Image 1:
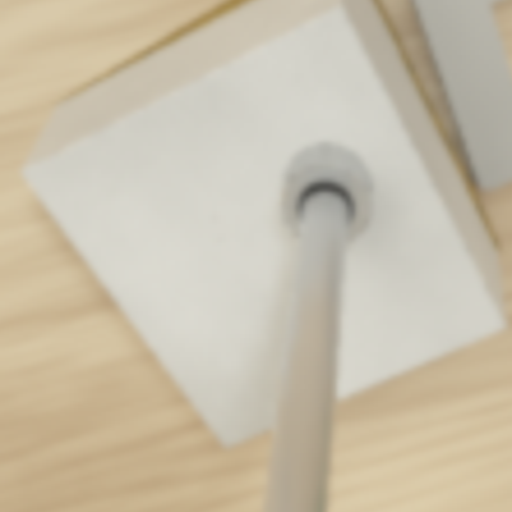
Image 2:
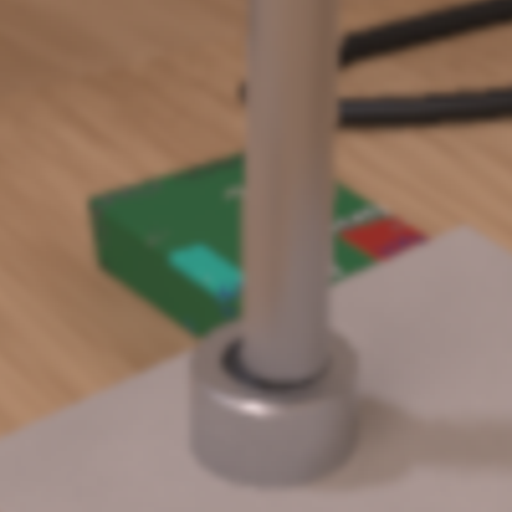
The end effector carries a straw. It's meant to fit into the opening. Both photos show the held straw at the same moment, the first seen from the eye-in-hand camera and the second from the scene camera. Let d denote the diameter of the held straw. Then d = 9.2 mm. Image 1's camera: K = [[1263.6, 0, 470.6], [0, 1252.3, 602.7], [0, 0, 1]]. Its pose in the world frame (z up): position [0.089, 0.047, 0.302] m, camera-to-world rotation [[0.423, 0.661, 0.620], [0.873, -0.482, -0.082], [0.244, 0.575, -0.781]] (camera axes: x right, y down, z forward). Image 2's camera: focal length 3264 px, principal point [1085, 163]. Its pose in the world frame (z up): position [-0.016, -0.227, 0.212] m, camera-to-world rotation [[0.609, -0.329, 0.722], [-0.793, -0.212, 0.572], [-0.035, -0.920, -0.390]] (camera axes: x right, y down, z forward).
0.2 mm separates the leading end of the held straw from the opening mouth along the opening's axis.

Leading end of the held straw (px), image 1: [326, 214]
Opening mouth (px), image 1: [325, 208]
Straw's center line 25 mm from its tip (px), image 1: [320, 274]
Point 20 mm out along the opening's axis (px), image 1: [321, 255]
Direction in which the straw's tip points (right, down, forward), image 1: [-0.04, -0.67, 0.74]
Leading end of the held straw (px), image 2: [285, 357]
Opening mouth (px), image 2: [275, 360]
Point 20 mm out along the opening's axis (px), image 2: [278, 204]
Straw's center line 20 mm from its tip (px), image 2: [289, 201]
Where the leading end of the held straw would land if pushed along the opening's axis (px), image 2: [285, 358]
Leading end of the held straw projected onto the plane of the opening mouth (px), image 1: [326, 213]
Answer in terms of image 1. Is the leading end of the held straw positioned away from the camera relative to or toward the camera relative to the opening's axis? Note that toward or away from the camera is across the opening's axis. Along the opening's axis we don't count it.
Away
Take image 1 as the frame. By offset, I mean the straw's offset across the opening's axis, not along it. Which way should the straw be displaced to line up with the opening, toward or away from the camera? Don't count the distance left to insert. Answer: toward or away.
toward
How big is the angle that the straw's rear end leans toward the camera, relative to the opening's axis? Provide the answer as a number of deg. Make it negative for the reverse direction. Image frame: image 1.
0
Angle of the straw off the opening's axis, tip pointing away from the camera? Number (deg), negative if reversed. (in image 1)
0
